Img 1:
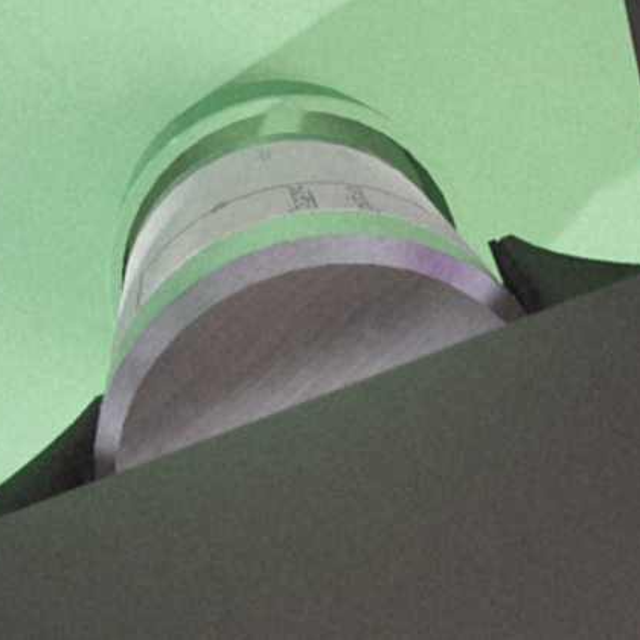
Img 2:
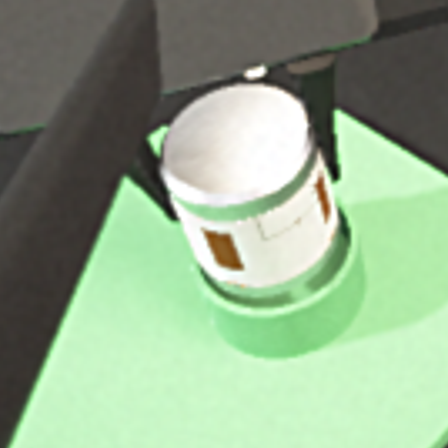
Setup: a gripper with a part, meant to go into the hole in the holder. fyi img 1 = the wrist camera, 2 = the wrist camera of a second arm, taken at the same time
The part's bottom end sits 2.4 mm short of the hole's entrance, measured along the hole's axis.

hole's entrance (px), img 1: x=295, y=281
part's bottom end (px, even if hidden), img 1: x=289, y=287
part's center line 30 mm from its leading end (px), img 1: x=317, y=387
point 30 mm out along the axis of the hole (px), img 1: x=327, y=361
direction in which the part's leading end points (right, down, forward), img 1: [-0.12, -0.31, 0.94]
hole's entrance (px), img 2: x=274, y=243
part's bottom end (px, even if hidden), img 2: x=269, y=238
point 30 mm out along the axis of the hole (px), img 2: x=256, y=177
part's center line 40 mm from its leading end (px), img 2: x=239, y=153
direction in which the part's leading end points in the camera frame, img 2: [0.15, 0.72, 0.67]
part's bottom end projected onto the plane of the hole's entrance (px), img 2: x=271, y=243
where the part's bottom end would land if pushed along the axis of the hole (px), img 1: x=287, y=282
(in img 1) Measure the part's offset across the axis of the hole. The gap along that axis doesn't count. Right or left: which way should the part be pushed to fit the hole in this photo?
It should be pushed to the right.
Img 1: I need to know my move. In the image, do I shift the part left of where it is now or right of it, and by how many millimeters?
Right of it, 1 mm
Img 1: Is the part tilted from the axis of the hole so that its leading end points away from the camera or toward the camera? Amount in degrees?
toward, 3°
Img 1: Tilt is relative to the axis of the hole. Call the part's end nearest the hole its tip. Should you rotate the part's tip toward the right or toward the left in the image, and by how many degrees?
Toward the left, 2°
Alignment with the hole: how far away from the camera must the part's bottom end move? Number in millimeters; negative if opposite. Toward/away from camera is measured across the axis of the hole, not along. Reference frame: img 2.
0
